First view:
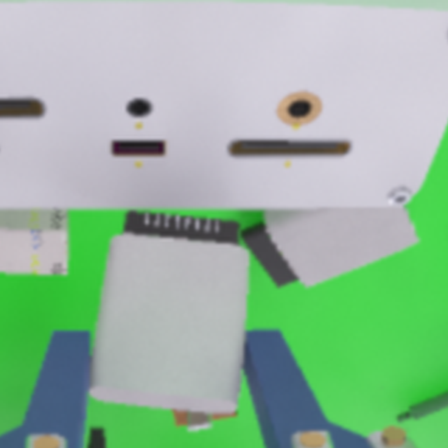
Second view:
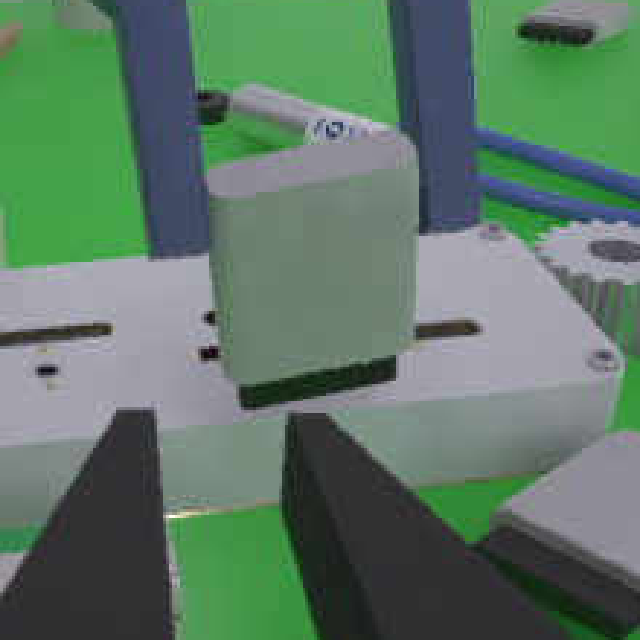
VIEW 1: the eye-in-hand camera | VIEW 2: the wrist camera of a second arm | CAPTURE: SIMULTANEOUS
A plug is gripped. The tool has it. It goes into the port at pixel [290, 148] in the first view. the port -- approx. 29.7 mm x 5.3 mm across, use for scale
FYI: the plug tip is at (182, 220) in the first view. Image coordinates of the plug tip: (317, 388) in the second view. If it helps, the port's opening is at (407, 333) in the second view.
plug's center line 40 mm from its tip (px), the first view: (166, 366)
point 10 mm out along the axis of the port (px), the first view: (297, 179)
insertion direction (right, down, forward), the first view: [0.00, -0.74, 0.68]
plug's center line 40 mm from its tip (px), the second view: (311, 207)
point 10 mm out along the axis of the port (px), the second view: (413, 291)
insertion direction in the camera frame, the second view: [0.03, 0.82, 0.57]
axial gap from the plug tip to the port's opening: 4.7 mm
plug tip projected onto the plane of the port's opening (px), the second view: (315, 408)
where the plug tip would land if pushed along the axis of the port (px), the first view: (181, 205)
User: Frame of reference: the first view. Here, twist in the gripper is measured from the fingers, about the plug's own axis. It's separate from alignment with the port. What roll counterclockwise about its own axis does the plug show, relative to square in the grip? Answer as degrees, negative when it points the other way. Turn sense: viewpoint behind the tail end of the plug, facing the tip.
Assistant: 0
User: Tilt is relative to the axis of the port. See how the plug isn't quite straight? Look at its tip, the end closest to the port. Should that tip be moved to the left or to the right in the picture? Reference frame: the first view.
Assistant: Left
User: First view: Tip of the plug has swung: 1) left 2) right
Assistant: 2
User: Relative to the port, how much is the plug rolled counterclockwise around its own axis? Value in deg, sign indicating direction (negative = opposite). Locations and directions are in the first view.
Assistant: 0
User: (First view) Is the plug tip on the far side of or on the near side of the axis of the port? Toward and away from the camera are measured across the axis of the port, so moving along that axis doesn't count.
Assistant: far side
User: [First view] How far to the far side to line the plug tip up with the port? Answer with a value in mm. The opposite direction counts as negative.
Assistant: -16.5
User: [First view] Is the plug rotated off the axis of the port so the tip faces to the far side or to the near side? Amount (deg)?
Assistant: near side, 5°
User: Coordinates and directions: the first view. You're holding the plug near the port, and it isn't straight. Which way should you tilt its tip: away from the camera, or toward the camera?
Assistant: away
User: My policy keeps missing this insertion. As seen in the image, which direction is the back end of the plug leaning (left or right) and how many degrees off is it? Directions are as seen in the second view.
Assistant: Left, 4 degrees
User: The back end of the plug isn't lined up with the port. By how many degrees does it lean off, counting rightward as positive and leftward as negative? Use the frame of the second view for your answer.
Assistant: -4°
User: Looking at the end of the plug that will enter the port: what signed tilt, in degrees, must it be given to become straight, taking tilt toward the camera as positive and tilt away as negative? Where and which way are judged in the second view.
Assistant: 9°
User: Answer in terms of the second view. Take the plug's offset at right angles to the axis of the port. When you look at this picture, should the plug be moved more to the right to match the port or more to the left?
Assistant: right
